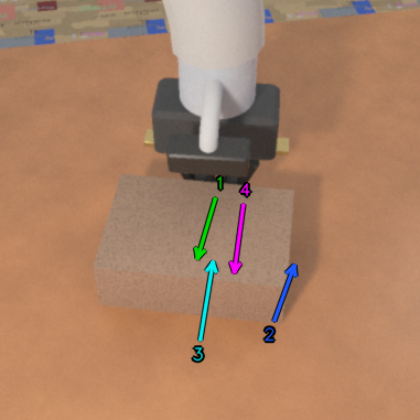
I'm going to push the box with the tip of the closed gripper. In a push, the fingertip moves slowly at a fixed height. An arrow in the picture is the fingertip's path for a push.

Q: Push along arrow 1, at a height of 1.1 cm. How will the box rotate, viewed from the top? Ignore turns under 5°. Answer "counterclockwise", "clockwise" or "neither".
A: neither
